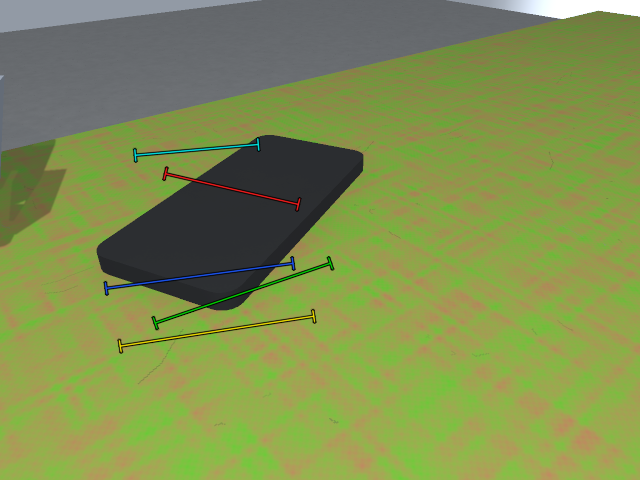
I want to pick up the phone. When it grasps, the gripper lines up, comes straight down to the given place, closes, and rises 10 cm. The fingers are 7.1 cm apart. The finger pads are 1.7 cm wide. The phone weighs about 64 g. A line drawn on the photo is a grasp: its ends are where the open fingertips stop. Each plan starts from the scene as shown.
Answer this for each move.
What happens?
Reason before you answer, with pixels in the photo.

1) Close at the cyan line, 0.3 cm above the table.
Open fingertips: [135, 155] and [258, 144]
Way in: a finger hits the phone at [260, 136].
Answer: A finger hits the phone on the way in.

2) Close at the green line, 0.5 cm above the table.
Open fingertips: [155, 323] and [330, 263]
Way in: clear.
The fingers overlap it by 0.4 cm from their tips.
They meet a corner or a slope.
That's too steep for friction to hold.
Answer: It slips out as the fingers close.
